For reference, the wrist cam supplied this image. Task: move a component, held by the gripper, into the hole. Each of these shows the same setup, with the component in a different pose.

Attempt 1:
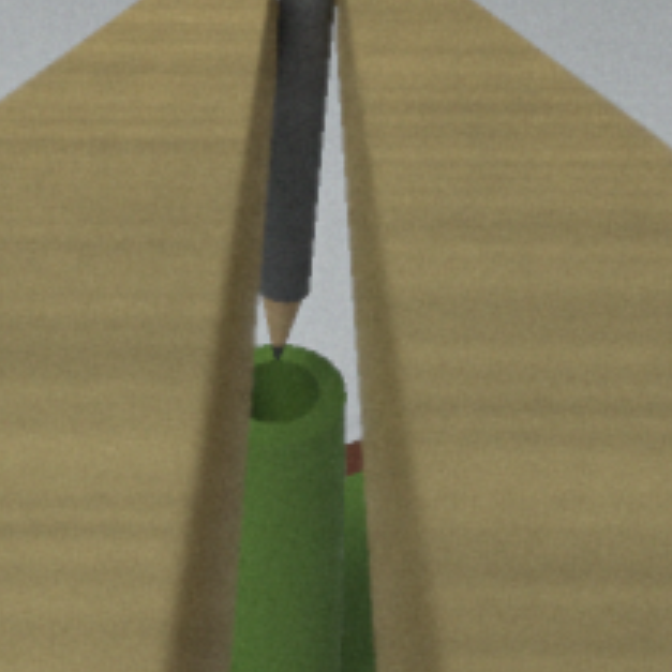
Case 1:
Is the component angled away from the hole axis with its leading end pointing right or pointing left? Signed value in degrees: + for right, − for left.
-5
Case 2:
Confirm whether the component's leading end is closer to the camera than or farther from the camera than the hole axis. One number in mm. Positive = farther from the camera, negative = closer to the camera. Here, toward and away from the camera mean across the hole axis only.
-2.1
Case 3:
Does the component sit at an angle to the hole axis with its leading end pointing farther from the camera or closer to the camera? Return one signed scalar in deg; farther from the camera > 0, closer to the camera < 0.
-6
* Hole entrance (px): (276, 390)
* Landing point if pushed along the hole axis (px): (277, 401)

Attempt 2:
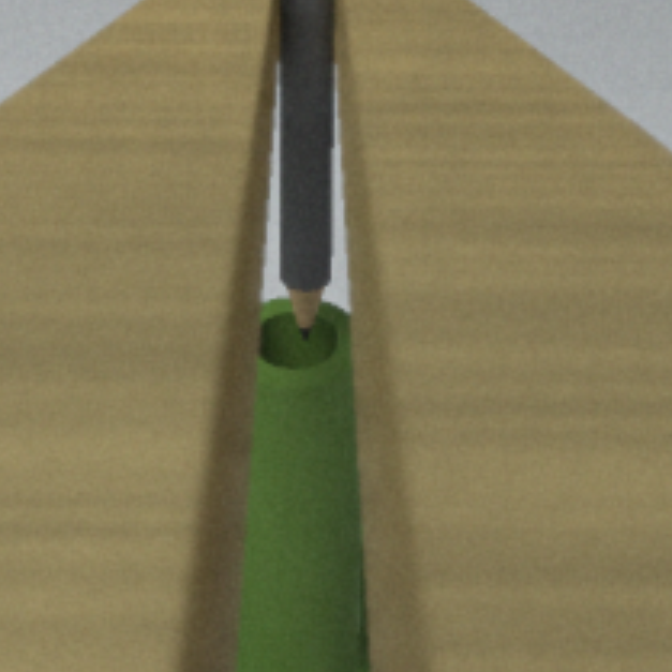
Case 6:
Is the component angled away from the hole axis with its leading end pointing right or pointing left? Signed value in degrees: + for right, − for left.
0
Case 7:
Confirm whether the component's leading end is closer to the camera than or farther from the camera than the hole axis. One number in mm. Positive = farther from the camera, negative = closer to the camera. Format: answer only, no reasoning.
-0.1
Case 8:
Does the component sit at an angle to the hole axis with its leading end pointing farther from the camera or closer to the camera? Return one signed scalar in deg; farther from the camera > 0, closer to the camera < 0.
0
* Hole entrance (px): (294, 339)
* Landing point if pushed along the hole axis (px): (305, 339)

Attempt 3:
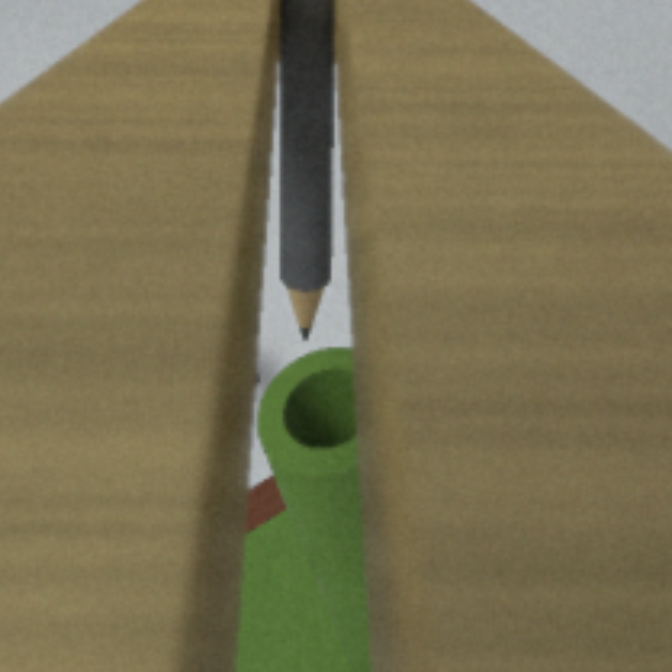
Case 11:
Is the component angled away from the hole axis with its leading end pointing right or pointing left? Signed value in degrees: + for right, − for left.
-16
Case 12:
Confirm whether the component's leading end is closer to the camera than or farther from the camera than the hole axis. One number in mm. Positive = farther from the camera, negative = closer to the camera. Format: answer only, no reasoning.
+9.5
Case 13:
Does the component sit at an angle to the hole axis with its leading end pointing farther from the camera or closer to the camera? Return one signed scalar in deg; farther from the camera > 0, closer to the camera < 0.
-6
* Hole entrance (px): (327, 407)
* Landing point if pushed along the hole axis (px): (310, 353)

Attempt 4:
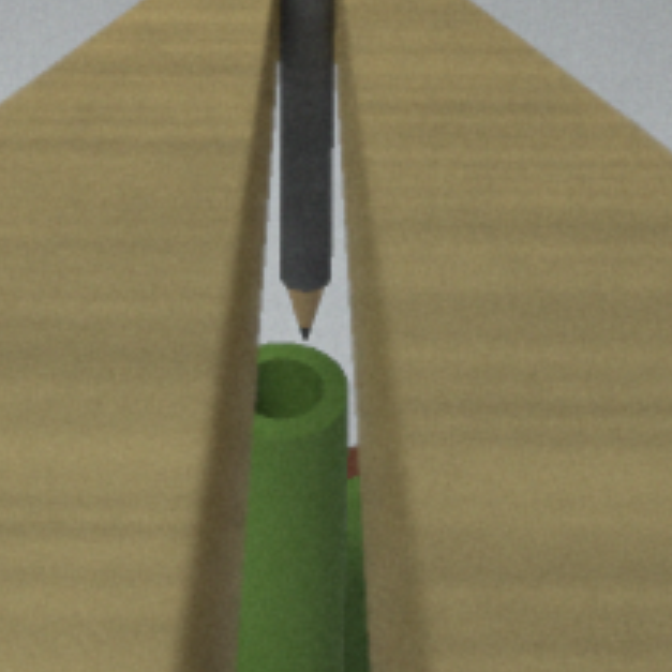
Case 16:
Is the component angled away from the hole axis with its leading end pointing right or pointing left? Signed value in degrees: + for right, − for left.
0
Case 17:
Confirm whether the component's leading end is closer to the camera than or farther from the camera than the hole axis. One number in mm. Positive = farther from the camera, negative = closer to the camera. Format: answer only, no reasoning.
-0.2
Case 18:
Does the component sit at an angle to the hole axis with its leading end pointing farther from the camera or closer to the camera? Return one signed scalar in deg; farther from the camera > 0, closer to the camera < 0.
0
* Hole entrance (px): (281, 387)
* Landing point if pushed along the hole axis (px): (305, 388)

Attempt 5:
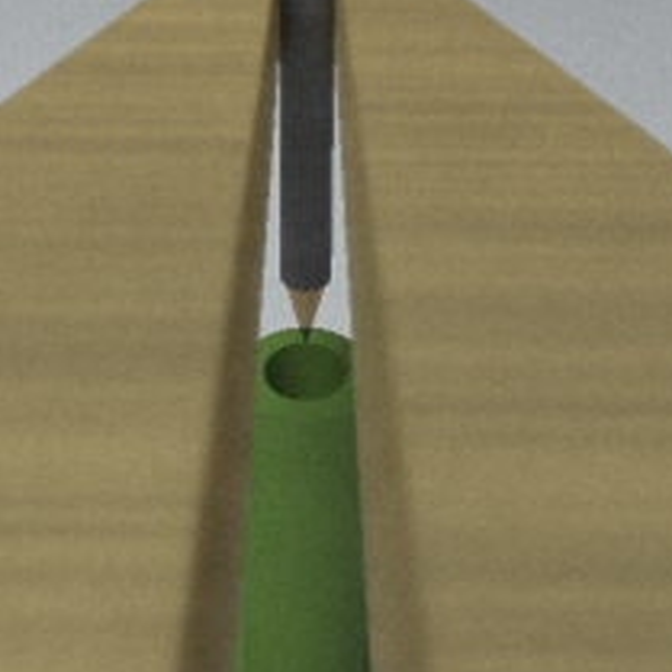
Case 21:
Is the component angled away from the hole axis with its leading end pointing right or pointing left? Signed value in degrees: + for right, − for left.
0
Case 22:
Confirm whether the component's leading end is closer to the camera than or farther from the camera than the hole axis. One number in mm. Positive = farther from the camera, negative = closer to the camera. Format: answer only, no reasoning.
-2.5
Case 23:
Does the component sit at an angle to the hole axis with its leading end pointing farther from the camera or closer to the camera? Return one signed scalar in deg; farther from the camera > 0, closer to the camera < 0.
0
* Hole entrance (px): (304, 370)
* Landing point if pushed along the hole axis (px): (305, 382)

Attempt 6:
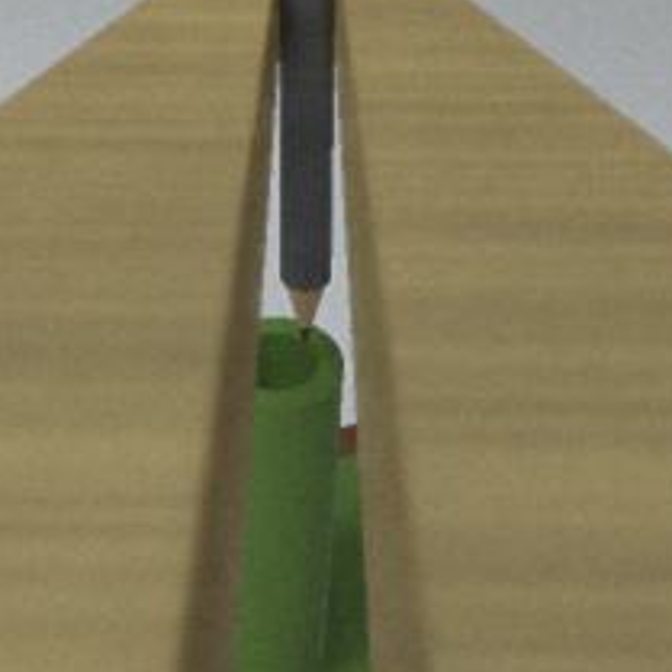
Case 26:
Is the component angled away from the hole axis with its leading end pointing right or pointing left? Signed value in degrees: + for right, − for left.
+2
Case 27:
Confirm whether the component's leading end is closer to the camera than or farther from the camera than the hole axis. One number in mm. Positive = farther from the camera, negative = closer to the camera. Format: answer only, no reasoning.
-1.5
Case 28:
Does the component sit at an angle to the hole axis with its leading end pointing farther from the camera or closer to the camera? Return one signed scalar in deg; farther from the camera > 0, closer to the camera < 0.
0
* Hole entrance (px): (276, 360)
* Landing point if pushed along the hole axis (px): (303, 369)

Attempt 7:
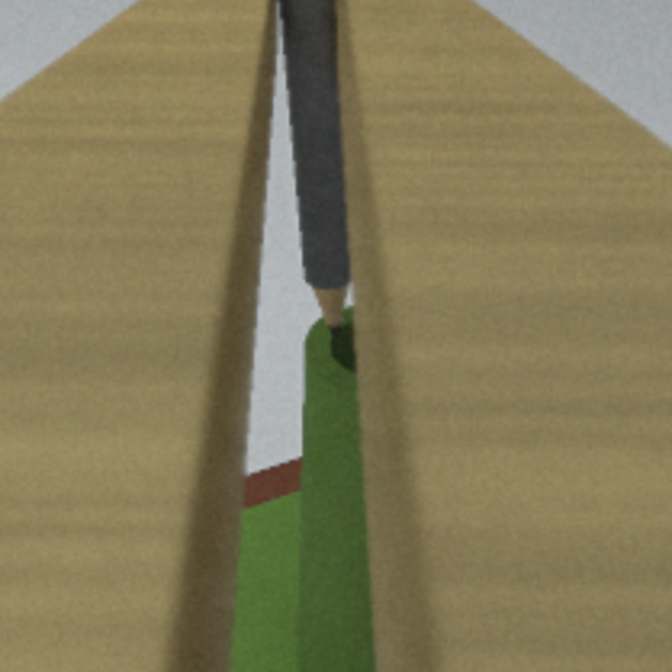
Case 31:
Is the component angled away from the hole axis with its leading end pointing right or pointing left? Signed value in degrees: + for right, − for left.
+6
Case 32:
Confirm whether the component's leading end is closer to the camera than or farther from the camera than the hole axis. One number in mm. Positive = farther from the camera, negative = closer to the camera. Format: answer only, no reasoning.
-0.8
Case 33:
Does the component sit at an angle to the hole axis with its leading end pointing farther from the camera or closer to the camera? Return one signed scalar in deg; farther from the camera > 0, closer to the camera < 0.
+1
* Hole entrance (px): (373, 347)
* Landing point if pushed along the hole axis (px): (334, 348)
